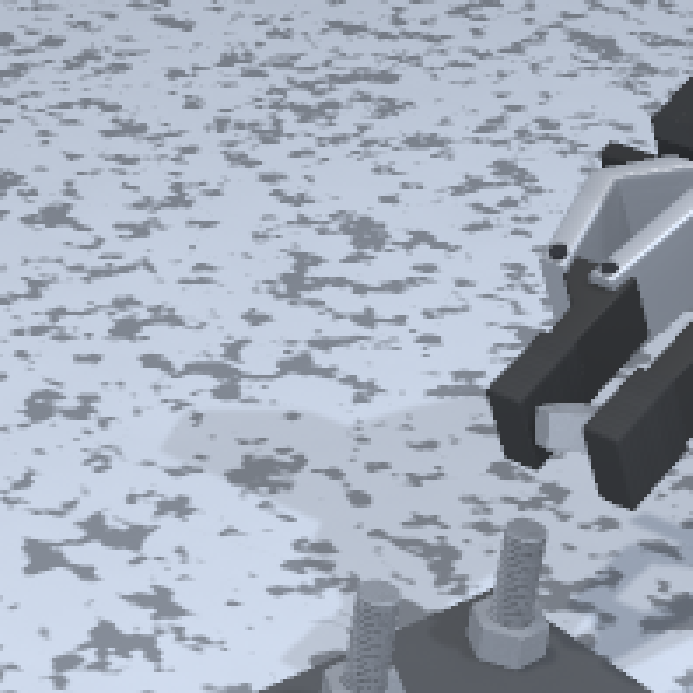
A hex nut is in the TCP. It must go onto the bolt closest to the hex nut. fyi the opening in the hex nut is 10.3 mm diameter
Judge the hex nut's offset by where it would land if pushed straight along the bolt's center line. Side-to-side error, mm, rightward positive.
7 mm
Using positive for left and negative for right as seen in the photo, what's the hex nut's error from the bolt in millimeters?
-7 mm
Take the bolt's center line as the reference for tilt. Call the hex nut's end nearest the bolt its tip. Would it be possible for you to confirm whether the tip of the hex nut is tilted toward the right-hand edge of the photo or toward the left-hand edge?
It is tilted toward the right-hand edge.
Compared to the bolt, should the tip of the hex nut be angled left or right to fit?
Left.
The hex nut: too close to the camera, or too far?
Too far
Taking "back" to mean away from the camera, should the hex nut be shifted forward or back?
forward
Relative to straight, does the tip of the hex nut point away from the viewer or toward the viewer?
toward
